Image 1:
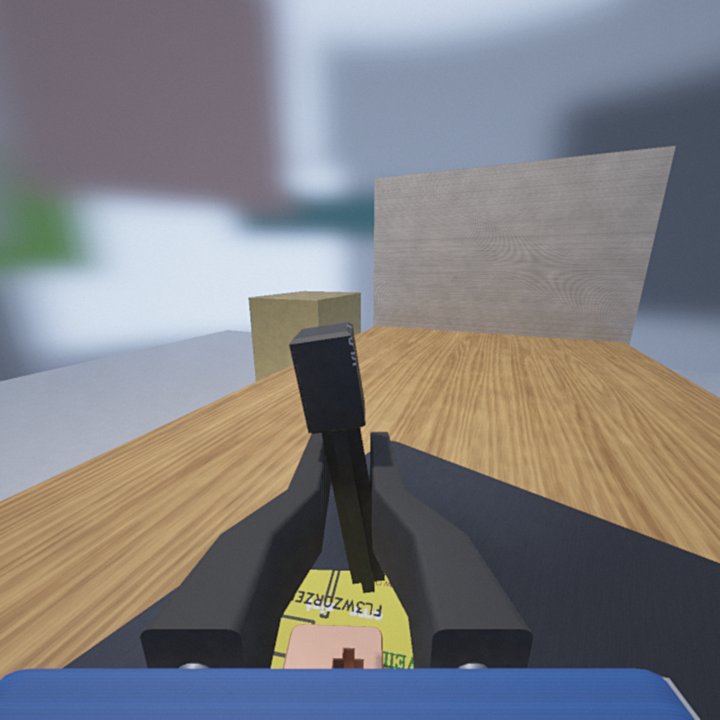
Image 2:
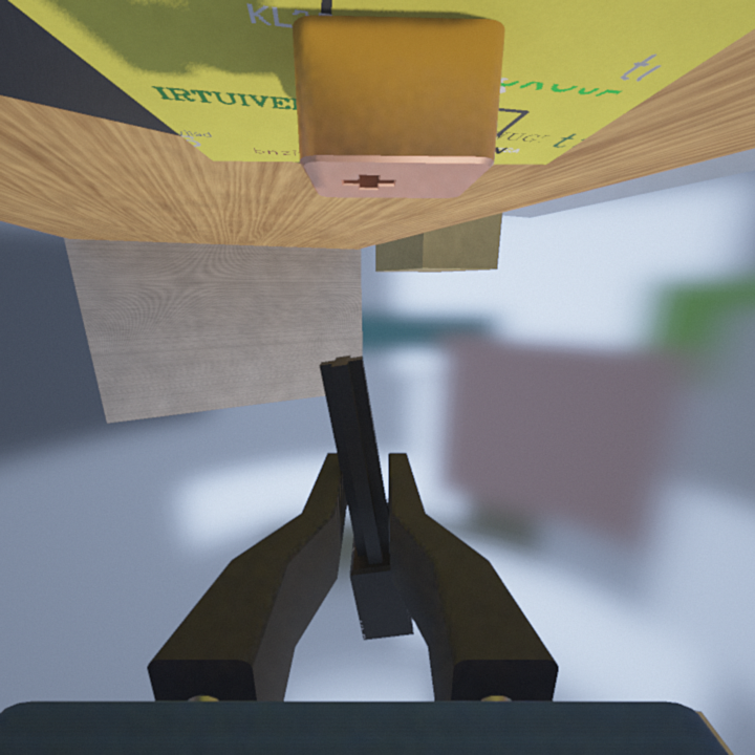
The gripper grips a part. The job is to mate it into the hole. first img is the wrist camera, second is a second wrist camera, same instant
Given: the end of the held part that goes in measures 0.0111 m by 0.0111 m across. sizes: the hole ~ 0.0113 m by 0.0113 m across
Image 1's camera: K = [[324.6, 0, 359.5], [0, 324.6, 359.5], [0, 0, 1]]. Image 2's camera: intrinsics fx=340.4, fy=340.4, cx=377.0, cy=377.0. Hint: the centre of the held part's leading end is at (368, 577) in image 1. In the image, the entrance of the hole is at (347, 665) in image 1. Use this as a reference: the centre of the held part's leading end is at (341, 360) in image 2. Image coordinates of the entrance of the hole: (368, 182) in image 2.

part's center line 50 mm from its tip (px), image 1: (344, 447)
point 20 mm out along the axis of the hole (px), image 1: (347, 625)
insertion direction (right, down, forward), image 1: [0.00, 0.96, 0.27]
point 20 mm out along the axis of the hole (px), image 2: (369, 276)
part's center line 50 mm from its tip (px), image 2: (371, 523)
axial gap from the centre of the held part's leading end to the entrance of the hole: 41 mm
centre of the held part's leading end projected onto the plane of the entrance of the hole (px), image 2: (336, 184)
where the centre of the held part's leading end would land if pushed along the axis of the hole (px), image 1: (367, 662)

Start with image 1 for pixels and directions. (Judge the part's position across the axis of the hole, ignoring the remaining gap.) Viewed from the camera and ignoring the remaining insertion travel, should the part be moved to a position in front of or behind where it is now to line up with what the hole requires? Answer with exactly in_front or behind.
in_front

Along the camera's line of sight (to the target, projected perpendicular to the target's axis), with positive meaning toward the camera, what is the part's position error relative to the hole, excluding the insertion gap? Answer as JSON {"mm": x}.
{"mm": -1}

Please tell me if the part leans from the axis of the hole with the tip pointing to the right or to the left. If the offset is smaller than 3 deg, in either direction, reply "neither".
right

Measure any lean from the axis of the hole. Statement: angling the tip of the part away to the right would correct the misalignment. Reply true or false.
false

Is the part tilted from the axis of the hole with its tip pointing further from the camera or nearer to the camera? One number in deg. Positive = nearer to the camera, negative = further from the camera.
0

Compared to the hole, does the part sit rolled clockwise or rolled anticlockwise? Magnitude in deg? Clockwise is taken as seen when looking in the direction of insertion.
anticlockwise, 2 deg

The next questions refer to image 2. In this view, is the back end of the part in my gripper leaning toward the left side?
No

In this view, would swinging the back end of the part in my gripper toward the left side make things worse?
No

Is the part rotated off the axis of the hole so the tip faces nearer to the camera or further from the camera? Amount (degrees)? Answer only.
further, 1 deg

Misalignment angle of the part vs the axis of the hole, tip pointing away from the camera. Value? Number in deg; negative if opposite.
1
